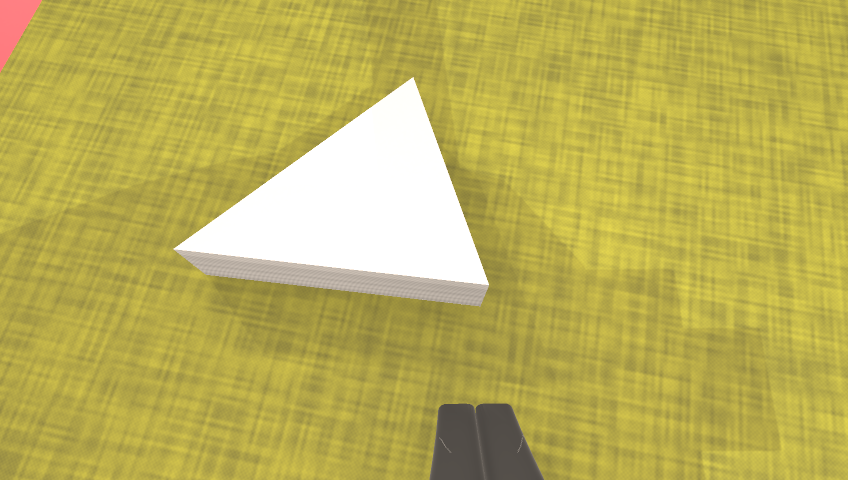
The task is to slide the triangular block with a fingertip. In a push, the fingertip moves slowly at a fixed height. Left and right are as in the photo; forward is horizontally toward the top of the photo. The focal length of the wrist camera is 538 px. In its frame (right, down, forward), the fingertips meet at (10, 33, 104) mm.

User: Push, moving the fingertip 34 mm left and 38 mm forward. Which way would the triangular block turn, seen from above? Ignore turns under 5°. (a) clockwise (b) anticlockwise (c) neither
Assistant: a

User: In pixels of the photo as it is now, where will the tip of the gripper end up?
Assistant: (313, 226)

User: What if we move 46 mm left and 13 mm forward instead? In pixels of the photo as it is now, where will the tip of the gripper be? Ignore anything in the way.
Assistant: (245, 345)

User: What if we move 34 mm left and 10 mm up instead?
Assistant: (286, 408)

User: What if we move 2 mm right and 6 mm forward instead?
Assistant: (481, 380)
